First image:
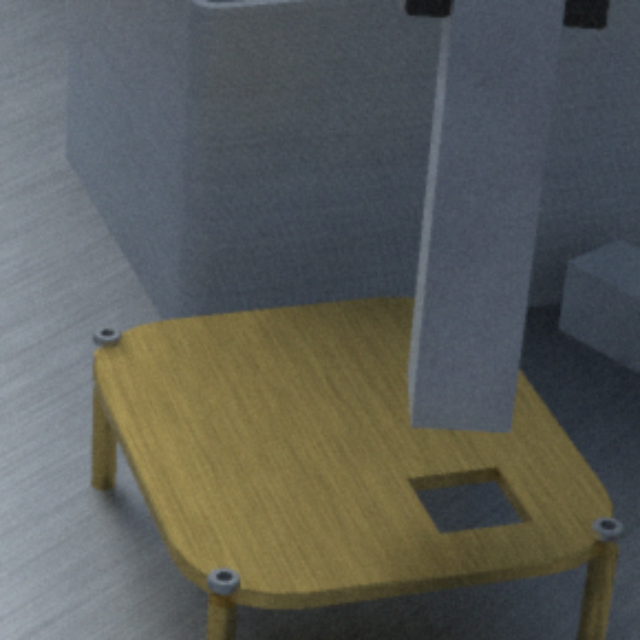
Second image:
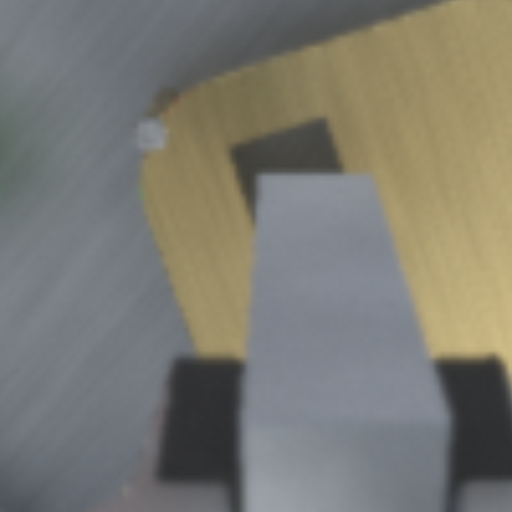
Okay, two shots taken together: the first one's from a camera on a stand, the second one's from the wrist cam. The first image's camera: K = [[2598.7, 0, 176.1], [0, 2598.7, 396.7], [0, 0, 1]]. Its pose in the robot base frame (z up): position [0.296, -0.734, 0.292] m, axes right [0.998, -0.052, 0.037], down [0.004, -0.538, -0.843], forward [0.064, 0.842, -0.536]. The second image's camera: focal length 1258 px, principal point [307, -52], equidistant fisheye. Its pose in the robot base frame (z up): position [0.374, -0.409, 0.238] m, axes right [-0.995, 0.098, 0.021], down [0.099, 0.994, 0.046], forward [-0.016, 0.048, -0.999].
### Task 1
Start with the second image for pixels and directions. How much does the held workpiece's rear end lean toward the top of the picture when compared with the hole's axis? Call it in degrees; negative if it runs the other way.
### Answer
0
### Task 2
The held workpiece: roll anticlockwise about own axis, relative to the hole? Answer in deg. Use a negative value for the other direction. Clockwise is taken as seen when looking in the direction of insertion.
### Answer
-18
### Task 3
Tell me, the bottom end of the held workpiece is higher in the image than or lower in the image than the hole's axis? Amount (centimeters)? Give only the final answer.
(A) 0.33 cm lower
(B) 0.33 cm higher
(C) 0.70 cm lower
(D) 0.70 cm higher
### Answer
A
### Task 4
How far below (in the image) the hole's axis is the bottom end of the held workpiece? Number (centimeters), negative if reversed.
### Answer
0.33
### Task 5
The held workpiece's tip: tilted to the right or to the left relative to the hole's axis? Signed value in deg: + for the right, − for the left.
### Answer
0
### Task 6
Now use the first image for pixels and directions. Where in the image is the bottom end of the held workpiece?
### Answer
[458, 404]
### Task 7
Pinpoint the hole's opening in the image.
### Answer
[469, 499]
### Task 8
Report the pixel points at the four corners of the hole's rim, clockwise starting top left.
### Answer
[406, 478], [497, 466], [533, 521], [439, 533]
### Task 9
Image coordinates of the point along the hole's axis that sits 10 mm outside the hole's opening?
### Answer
[474, 452]
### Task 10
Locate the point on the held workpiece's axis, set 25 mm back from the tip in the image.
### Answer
[472, 279]
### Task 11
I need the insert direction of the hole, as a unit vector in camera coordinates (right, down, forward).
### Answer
[-0.04, 0.84, 0.54]
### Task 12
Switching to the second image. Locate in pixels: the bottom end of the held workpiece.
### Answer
[315, 226]
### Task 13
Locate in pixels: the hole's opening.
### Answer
[292, 180]
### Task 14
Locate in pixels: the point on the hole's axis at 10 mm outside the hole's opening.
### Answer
[292, 194]
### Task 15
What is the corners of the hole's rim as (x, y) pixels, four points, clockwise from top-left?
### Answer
[226, 147], [325, 115], [357, 211], [259, 242]
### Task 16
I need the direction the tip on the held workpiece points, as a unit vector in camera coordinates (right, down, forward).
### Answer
[-0.02, -0.05, 1.00]
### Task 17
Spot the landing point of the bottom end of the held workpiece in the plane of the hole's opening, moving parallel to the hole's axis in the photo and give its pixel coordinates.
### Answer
[312, 199]
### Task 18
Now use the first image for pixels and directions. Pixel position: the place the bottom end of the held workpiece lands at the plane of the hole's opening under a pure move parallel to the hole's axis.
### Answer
[448, 487]
